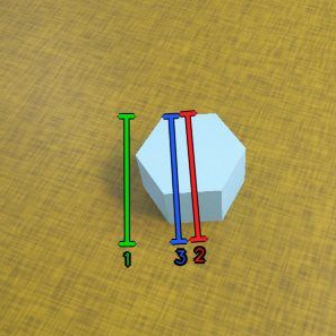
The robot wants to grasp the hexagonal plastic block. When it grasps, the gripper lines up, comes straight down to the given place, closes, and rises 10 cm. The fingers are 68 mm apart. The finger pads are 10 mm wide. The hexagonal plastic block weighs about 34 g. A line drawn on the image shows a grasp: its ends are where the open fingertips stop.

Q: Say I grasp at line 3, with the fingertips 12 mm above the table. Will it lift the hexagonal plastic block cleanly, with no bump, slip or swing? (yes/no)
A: yes
